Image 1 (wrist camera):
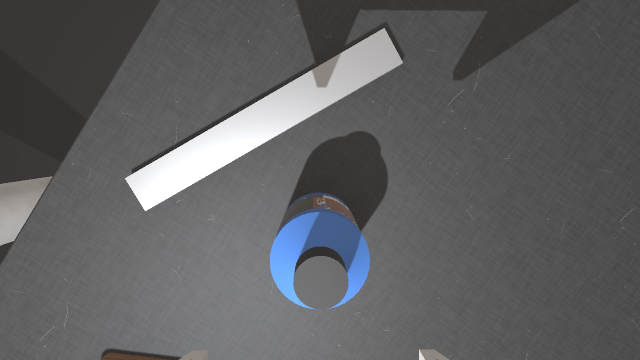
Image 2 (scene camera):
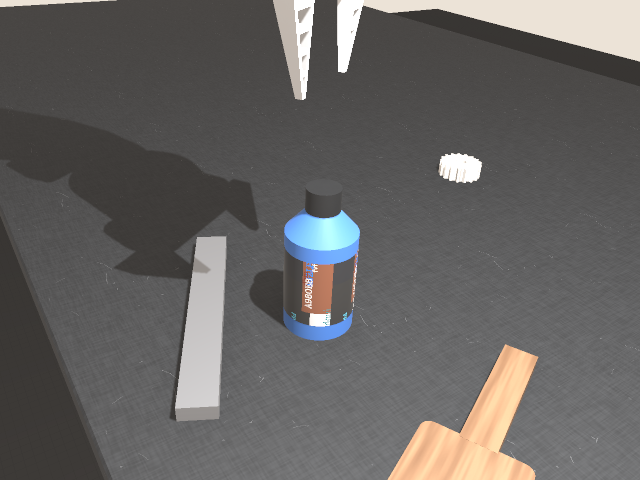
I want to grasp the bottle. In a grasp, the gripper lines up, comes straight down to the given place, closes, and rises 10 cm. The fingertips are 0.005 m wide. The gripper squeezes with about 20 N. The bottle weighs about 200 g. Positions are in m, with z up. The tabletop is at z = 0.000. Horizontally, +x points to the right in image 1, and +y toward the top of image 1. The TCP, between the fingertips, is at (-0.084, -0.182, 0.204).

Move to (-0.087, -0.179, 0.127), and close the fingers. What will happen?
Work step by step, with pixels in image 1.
Open fingertips: (240, 271) and (374, 270)
Their height above the table: 0.127 m
Way in: clear.
Between the pads: nothing. They close 0.002 m short of it.
Answer: The fingers miss it, and close on air.

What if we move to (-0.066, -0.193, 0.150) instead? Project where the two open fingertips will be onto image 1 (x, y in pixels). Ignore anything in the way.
(278, 316) and (427, 316)

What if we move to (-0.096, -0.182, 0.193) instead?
(179, 341) and (373, 340)
